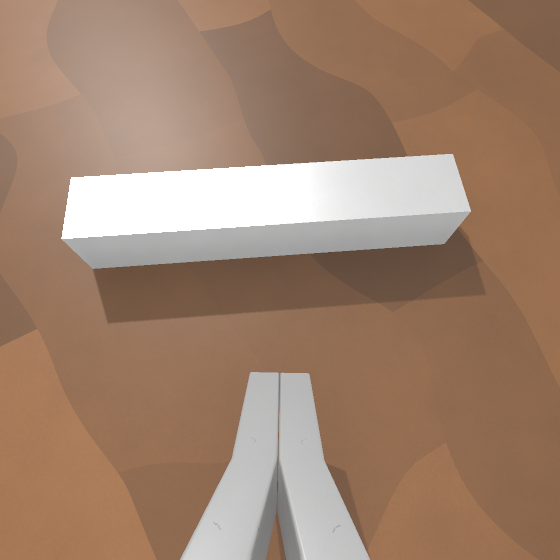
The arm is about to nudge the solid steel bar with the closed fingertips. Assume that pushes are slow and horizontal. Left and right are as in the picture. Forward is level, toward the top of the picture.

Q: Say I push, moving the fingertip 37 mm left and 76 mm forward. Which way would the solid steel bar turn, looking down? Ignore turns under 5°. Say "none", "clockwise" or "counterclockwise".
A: clockwise

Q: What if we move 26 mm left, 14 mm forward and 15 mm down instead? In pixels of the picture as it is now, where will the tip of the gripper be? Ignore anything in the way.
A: (210, 364)

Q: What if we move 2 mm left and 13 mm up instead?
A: (270, 394)

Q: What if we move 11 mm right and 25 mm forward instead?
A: (310, 323)

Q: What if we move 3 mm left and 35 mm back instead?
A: (267, 527)
